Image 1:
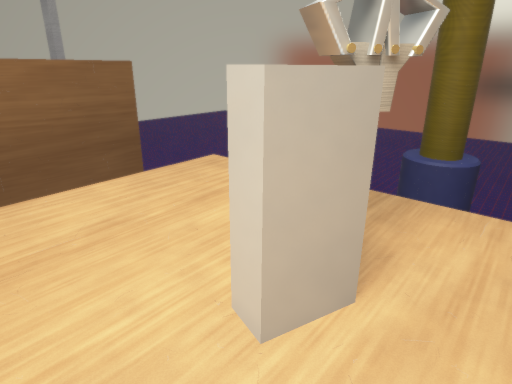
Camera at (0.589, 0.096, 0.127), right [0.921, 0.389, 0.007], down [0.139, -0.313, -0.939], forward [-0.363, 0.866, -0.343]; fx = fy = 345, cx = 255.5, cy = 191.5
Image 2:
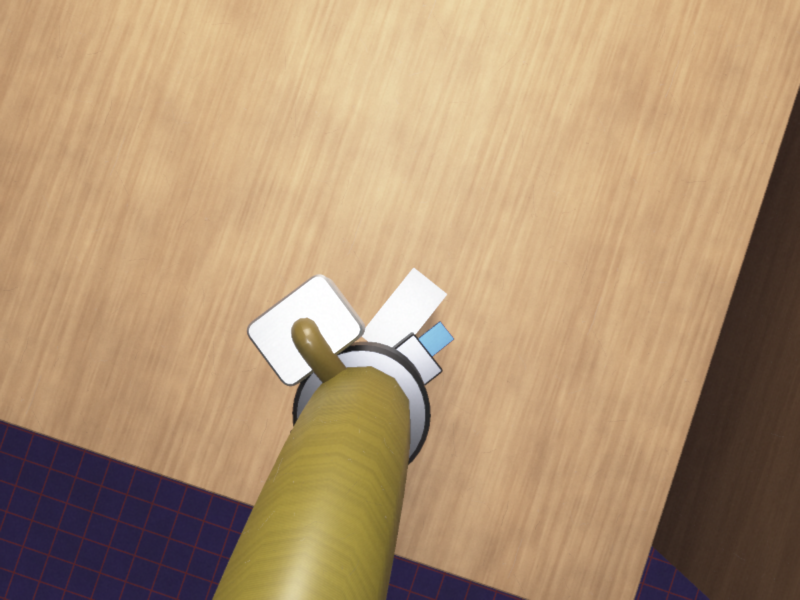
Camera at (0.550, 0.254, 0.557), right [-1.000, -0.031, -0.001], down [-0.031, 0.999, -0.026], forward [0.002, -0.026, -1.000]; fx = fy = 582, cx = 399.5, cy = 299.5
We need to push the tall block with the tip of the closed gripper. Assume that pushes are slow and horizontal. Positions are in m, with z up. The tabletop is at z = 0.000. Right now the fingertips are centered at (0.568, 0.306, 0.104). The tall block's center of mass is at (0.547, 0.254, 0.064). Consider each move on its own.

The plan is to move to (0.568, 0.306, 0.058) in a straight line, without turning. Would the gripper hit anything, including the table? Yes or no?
Yes

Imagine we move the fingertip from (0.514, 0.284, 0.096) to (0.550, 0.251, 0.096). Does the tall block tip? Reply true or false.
true

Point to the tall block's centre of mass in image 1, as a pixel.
(299, 200)
